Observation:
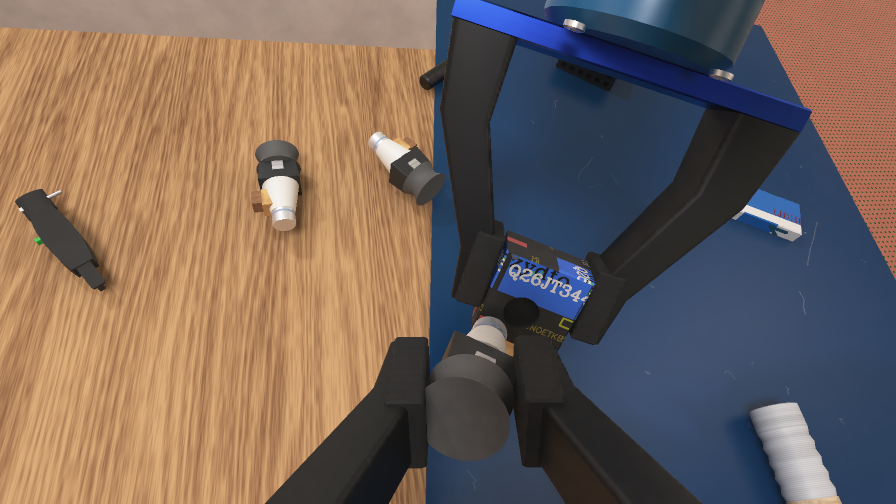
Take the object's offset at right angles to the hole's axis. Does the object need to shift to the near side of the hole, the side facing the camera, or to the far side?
near
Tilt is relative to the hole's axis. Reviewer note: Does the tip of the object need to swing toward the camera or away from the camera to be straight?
The tip needs to swing 4.8° toward the camera.
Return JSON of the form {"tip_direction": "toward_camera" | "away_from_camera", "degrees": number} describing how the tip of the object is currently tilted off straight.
{"tip_direction": "away_from_camera", "degrees": 4.8}
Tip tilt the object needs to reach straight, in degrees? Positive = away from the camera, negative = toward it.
-4.8°
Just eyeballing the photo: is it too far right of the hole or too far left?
It's too far left.
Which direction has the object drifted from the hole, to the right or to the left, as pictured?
It has drifted to the left.
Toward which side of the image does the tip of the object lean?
Right
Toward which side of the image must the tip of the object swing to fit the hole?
Left
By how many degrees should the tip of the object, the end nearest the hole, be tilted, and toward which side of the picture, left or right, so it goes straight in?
6.1° to the left
